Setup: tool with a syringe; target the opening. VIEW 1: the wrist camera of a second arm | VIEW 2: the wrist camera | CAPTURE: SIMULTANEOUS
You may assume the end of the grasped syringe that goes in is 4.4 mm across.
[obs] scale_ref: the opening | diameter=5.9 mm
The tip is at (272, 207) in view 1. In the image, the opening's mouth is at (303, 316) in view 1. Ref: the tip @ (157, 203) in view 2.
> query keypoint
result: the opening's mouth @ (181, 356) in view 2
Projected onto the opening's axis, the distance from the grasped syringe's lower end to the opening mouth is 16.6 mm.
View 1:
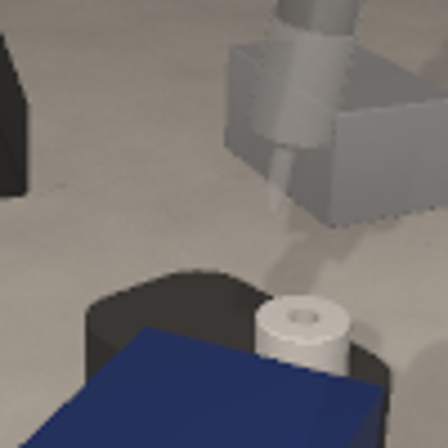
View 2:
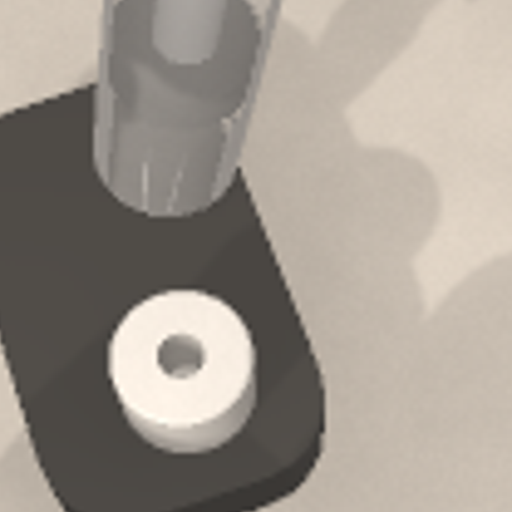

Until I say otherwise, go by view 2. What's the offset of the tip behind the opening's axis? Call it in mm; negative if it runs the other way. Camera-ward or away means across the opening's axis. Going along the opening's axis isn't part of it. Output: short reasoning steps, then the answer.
View 2: tip at (157, 203), opening at (181, 356)
View 1: tip at (272, 207), opening at (303, 316)
Let g be the gap along the axis, d the offset away from view 2's camera, and s the offset to the right in view 2
s ≈ 1.1 mm
In view 2 it looks 17.9 mm out along the axis: 0.33 g + 0.94 d - 0.01 s = 17.9
In view 1 it looks 19.8 mm out along the axis: 0.87 g + 0.38 d + 0.3 s = 19.8
Solving: g = 16.6 mm, d = 13.2 mm
Answer: 13.2
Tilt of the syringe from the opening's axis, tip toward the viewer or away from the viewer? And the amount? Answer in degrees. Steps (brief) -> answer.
Tip at (157, 203)
30 mm back along its center line: (176, 89)
If it were straight, that would be at (131, 77)
The difference has a component of 19.4 px toward the viewer
At about 8.79 px/mm, that's 19.4 / 8.79 = 2.2 mm
Its top leans asin(2.2 / 30) = 4° that way, so its tip points away from the viewer
Answer: 4° away
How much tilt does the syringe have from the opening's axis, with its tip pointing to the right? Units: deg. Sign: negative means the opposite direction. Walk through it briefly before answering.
Tip at (157, 203)
30 mm back along its center line: (176, 89)
If it were straight, that would be at (131, 77)
The difference has a component of 41.2 px to the right
At about 10.09 px/mm, that's 41.2 / 10.09 = 4.1 mm
Its top leans asin(4.1 / 30) = 8° that way, so its tip points to the left
Answer: -8
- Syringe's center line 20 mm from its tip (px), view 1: (295, 107)
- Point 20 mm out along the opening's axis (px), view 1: (310, 218)
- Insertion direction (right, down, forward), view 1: [-0.07, 0.89, 0.45]
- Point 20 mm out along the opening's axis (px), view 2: (167, 297)
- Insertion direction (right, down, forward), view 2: [0.06, 0.48, 0.87]
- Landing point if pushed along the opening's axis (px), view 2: (168, 258)
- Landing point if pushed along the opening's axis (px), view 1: (267, 286)
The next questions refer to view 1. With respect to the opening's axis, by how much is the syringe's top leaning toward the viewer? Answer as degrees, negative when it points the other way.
-1
